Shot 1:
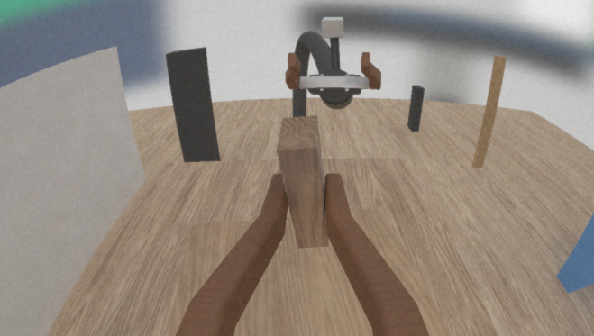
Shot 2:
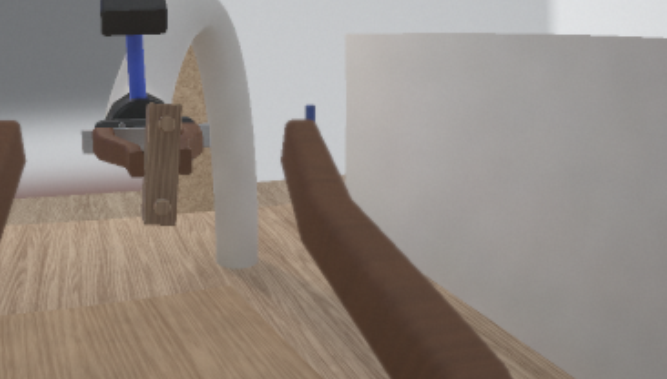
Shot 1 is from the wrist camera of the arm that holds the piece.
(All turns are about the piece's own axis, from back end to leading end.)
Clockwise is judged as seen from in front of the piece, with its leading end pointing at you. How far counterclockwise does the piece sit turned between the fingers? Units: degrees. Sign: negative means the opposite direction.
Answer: -6
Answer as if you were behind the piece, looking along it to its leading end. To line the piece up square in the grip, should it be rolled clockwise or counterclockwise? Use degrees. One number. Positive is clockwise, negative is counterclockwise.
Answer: 6
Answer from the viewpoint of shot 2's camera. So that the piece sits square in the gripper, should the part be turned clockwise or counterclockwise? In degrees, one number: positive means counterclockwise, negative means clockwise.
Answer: 6
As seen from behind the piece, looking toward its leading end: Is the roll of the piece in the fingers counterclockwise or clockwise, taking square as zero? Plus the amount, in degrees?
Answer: 6° counterclockwise
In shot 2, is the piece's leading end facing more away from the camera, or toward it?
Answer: toward
